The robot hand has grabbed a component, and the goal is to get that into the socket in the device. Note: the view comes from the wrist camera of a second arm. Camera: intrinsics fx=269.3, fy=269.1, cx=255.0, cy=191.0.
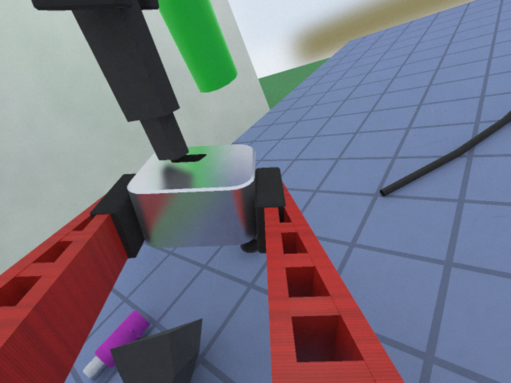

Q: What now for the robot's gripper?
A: Swing the component's back end 11 degrees right and 4 degrees closer to the camera, pivoting on its leading end. Roll it 24 degrees counterclockwise, as seen from its back end. Shift the component 4.3 mm right and 2.6 mm farther from the camera. Then push it straight in.
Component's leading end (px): (172, 156)
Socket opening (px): (187, 158)
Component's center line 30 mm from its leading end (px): (123, 48)
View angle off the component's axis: 73 degrees
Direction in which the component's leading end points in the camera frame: [0.25, 0.83, 0.49]
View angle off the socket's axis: 68 degrees
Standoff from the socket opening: 2.4 mm
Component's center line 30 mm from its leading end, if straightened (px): (146, 43)
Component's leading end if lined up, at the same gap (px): (185, 151)
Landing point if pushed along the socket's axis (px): (173, 163)
